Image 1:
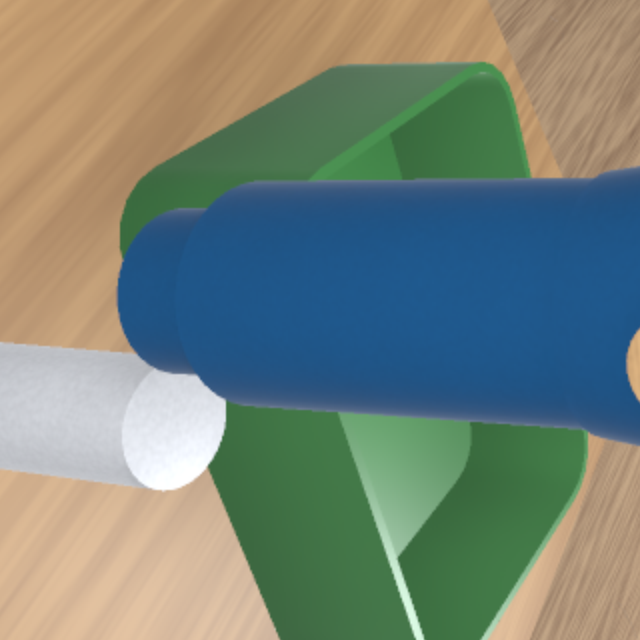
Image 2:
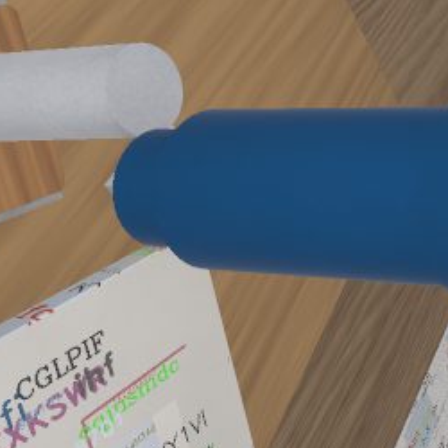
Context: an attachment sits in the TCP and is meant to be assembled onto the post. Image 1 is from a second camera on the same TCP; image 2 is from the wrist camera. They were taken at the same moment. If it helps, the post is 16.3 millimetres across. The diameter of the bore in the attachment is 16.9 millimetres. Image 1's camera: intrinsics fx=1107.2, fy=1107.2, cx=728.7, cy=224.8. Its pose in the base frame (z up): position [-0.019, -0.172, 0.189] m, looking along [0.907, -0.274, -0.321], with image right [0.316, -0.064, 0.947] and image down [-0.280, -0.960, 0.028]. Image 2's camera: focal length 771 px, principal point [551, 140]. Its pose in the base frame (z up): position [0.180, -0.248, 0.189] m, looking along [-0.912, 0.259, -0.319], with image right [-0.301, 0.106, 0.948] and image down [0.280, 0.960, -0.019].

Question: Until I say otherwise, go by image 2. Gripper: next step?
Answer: Move the attachment 17 mm toward the top of the picture and 1 mm nearer to the camera. Then guide it straight on.
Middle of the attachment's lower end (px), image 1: [184, 290]
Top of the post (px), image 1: [177, 423]
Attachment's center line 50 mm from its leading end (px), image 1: [549, 301]
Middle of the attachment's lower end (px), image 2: [161, 187]
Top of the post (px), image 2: [146, 90]
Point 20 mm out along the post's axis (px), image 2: [241, 85]
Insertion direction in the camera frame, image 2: [-0.95, 0.02, 0.32]
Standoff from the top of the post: 2 mm
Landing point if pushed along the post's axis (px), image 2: [153, 187]
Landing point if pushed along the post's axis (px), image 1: [172, 289]
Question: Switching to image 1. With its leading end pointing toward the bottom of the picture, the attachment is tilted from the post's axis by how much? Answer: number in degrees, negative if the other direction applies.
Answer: 1
